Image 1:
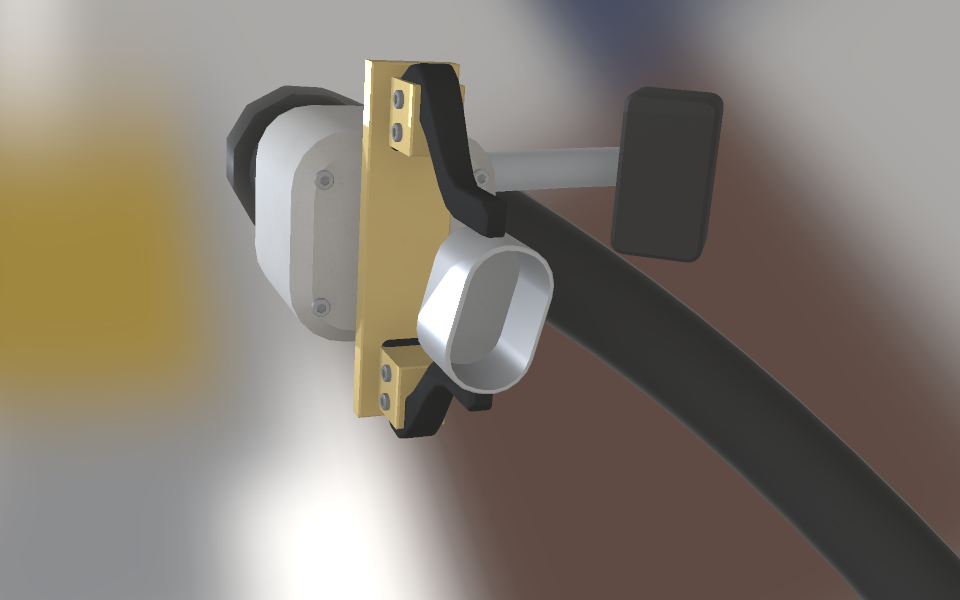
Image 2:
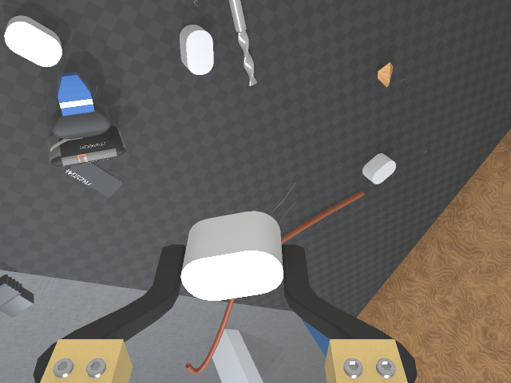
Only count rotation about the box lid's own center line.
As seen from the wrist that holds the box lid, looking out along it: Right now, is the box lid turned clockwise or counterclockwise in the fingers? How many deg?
counterclockwise, 13 deg
